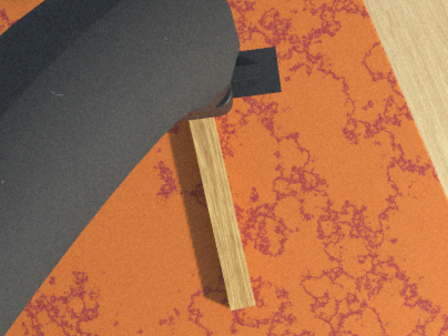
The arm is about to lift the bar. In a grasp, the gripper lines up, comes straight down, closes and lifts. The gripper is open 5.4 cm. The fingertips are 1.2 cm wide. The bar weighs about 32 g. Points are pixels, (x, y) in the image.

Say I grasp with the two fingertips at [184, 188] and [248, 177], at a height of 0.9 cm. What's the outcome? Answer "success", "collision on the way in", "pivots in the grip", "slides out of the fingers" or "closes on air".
success
